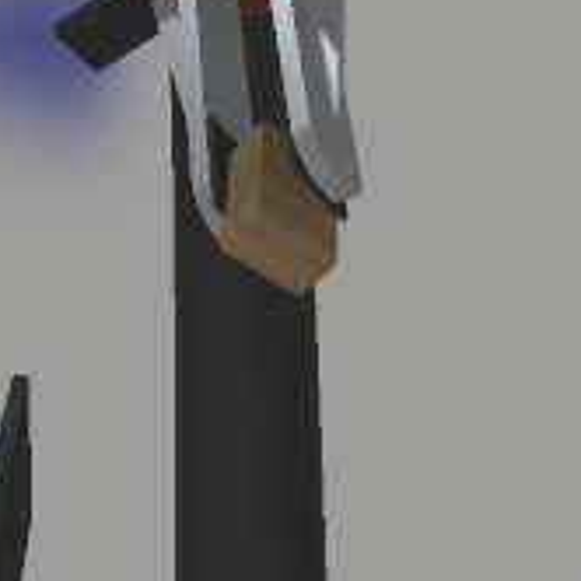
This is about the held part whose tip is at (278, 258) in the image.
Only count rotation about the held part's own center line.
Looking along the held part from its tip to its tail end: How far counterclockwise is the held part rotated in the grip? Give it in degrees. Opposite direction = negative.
+18
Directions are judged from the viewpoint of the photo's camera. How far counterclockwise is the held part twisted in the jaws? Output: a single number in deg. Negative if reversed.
+18
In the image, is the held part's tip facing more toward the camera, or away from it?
Toward
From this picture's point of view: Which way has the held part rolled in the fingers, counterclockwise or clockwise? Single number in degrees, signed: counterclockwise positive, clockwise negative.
+18
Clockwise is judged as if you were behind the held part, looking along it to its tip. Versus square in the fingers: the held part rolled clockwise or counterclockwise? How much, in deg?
Clockwise, 18°
